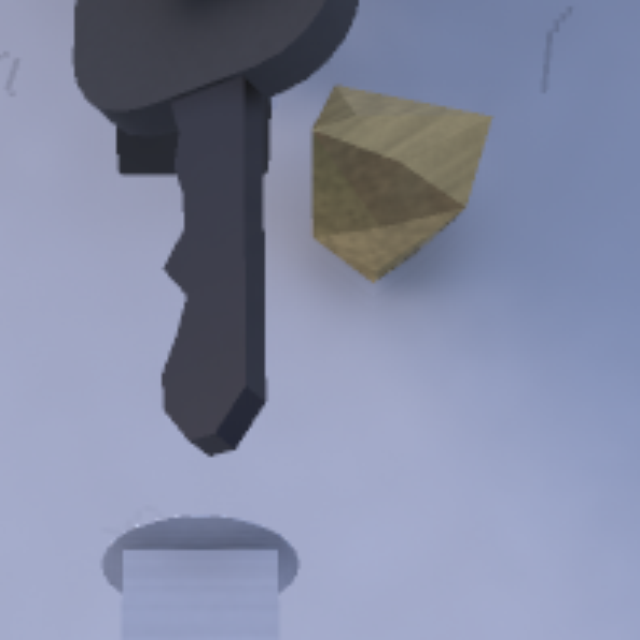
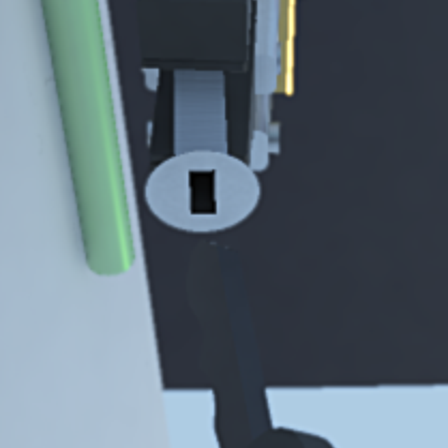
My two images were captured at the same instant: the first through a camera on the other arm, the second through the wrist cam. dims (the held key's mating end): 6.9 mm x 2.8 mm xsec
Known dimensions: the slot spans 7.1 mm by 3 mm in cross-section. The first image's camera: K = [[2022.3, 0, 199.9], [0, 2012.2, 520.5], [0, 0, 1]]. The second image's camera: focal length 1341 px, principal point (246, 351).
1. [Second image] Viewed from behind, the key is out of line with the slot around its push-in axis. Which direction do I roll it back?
Counterclockwise
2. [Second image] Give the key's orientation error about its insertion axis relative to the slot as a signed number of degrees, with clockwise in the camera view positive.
31°
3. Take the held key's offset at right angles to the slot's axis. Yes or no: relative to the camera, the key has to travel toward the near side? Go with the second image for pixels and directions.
No
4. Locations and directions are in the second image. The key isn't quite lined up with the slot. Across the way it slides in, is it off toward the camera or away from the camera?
toward
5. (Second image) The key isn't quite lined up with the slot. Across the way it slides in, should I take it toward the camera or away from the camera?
away
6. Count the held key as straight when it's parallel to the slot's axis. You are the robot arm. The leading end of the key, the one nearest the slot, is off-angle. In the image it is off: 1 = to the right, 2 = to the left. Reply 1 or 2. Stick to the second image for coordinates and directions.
2
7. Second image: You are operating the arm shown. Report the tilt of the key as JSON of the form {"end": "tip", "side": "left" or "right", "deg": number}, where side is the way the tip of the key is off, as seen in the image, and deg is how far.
{"end": "tip", "side": "left", "deg": 6}
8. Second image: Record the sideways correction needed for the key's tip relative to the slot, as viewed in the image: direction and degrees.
Right, 6°
